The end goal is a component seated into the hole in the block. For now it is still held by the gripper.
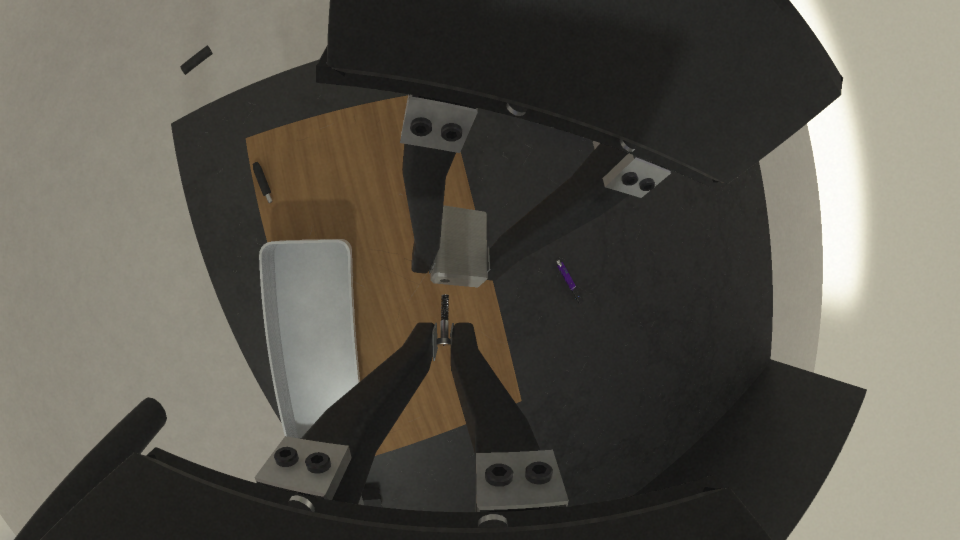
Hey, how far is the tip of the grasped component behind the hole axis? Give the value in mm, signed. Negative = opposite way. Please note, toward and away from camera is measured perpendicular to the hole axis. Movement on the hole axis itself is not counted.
-3.9
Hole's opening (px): (445, 280)
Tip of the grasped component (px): (445, 295)
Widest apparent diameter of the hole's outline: 10 px
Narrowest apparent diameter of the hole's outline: 3 px
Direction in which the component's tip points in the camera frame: [-0.01, -0.93, 0.36]
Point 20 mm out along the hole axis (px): (444, 318)
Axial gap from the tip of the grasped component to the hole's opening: 8.9 mm
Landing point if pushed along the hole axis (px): (445, 278)
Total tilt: 0 degrees
